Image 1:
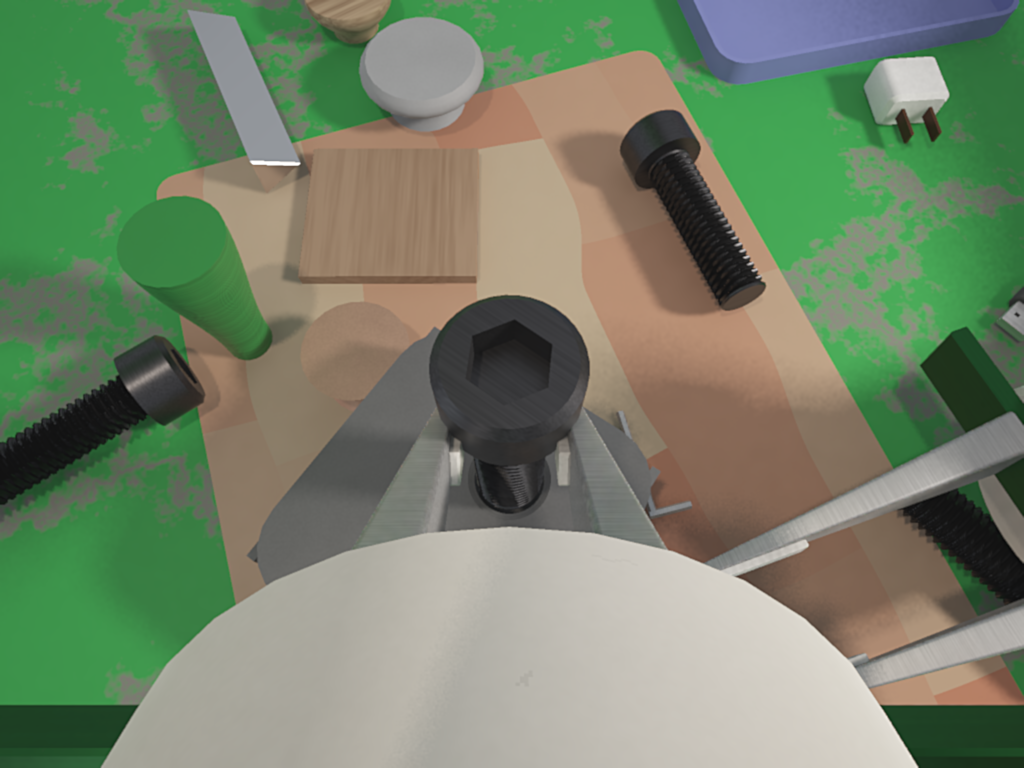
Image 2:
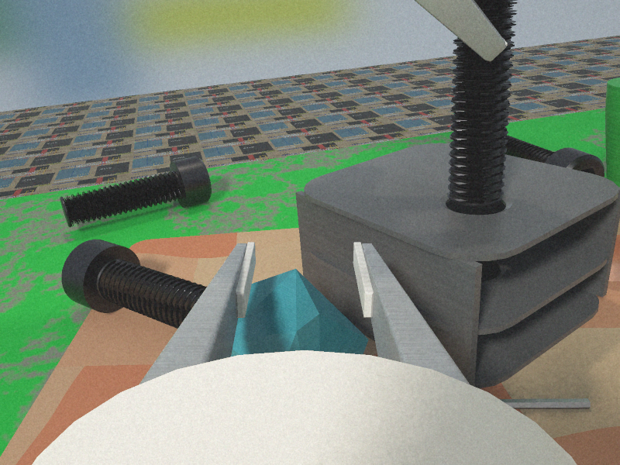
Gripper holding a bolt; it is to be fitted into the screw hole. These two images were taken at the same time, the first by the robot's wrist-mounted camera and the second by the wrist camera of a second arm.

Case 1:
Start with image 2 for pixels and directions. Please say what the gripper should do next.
It's lined up and straight, so guide it straight in.
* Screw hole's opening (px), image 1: (509, 478)
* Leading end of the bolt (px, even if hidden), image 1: (509, 478)
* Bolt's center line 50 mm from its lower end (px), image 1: (509, 426)
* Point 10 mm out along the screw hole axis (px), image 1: (509, 469)
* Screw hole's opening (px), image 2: (475, 201)
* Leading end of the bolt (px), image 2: (474, 198)
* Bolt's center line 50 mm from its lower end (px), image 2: (482, 57)
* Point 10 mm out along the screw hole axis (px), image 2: (477, 175)
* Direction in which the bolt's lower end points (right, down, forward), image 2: [0.08, 0.90, 0.42]
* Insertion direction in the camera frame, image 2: [0.08, 0.90, 0.42]
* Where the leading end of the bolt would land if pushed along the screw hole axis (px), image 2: (474, 201)
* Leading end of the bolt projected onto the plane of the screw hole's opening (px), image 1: (509, 479)
